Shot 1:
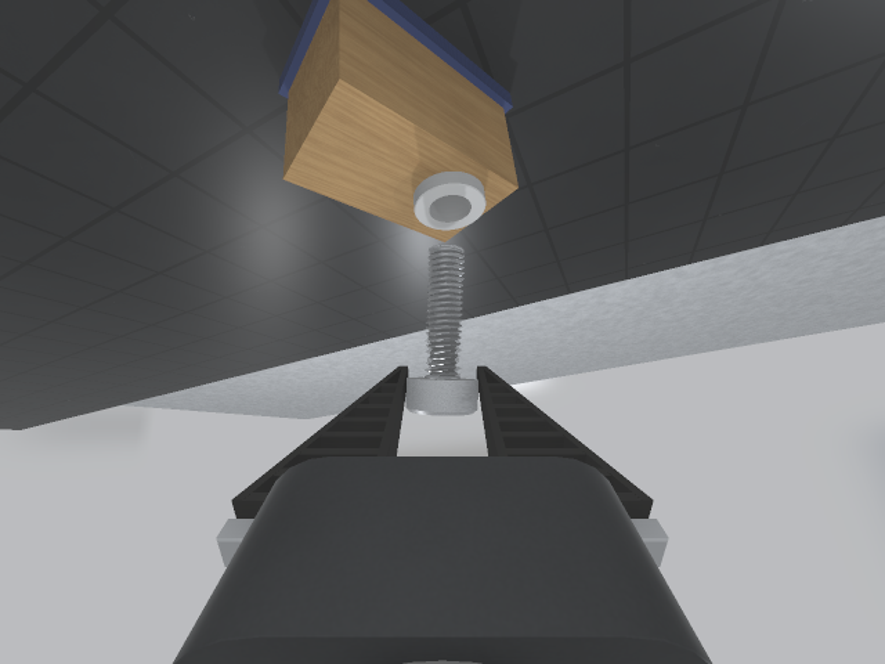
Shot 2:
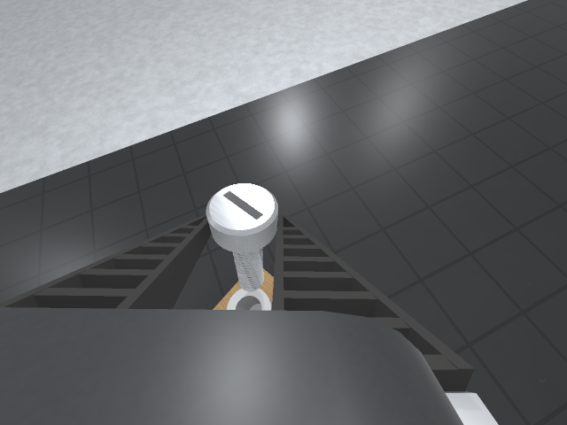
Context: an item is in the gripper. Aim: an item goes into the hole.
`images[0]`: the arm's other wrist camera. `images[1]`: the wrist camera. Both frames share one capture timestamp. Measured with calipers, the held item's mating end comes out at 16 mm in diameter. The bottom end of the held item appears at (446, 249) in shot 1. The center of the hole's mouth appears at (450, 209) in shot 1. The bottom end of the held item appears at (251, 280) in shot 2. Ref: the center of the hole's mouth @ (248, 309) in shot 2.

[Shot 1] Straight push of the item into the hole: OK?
Not yet. Tilt the item's rear end 8 degrees right and 14 degrees toward the camera, pivoting on its leading end. Shift the item 3.5 mm right and 16.5 mm toward the camera. Then push it straight in.
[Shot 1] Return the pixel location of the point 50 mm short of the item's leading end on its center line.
(443, 364)
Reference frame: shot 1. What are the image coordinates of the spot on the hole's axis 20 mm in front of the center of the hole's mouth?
(455, 252)
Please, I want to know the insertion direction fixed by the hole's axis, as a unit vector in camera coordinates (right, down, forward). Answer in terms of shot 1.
[-0.09, -0.94, 0.33]
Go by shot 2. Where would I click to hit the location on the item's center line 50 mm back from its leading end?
(245, 233)
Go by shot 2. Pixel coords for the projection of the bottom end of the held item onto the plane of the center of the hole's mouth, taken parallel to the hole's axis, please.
(253, 282)
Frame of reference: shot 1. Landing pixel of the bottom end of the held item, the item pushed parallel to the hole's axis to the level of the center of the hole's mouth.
(444, 233)
